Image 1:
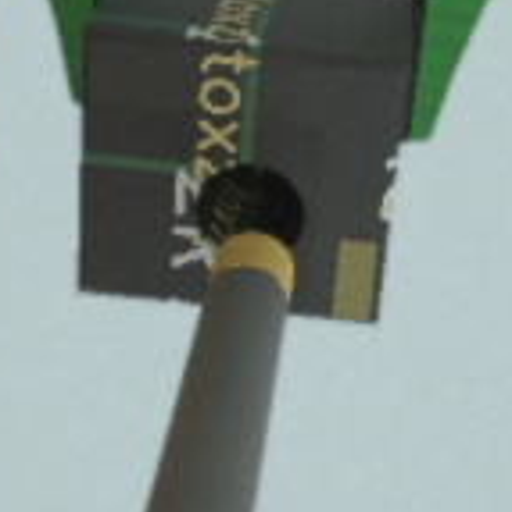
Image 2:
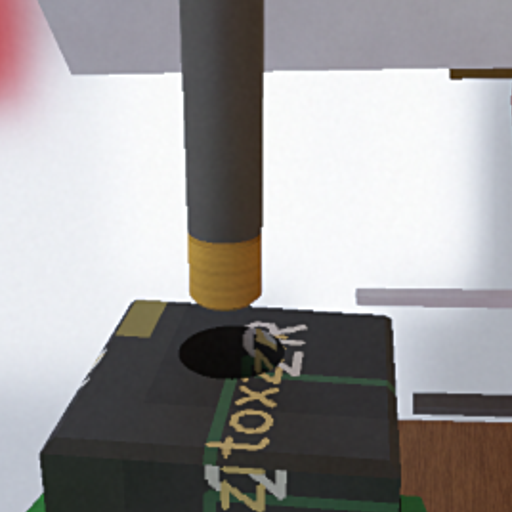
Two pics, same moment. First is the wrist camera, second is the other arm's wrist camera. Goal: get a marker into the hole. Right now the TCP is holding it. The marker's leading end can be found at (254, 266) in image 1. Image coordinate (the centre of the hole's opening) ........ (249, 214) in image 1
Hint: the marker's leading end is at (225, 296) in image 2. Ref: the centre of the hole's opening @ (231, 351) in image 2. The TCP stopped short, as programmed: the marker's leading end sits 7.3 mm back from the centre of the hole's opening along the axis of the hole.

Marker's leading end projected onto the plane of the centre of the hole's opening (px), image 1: (258, 245)
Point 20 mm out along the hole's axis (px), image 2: (231, 237)
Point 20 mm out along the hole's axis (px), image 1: (234, 273)
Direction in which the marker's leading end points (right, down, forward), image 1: [0.05, -0.42, 0.91]
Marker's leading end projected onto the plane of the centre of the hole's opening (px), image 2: (226, 335)
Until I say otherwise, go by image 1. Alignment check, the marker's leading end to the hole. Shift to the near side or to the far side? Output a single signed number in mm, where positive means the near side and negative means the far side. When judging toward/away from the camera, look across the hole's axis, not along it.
5
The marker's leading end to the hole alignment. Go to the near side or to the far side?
Near side
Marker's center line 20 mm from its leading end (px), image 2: (224, 182)
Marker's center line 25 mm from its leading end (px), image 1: (236, 346)
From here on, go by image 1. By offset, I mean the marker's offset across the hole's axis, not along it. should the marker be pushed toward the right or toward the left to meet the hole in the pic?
toward the left
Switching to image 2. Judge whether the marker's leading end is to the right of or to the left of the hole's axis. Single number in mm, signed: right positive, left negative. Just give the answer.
-1
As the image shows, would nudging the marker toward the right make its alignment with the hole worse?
No
